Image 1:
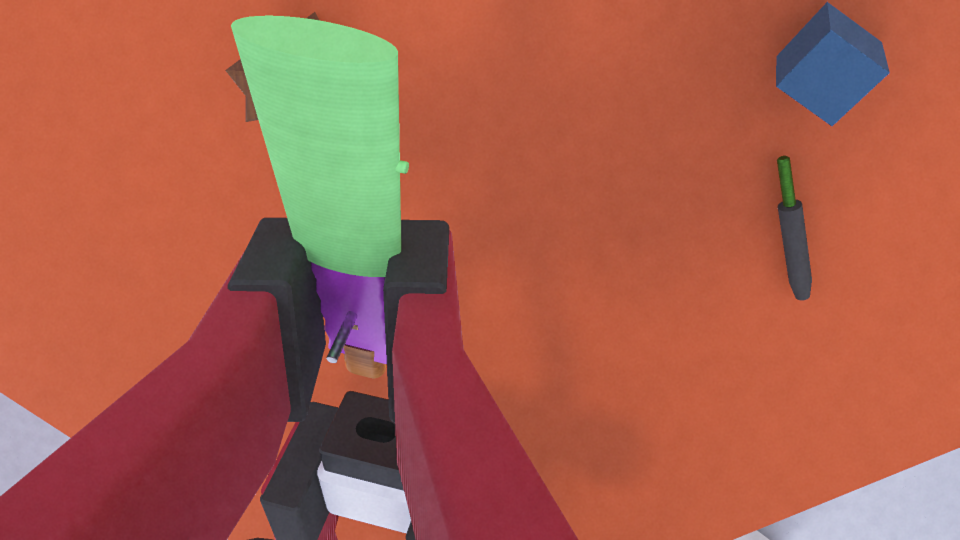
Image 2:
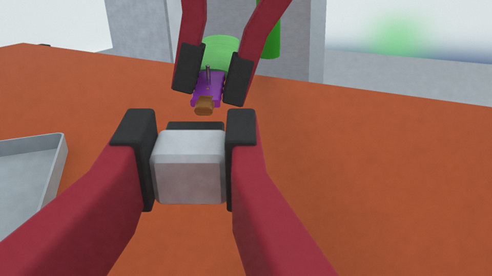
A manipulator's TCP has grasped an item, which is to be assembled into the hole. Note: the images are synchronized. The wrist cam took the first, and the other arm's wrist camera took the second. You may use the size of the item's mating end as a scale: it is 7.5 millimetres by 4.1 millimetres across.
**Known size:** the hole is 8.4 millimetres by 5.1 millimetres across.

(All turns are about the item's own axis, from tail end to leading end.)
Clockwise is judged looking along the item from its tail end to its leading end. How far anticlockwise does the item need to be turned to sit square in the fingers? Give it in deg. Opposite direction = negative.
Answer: +15
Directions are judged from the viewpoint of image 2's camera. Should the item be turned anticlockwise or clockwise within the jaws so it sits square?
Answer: Clockwise
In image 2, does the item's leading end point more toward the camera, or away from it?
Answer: Toward
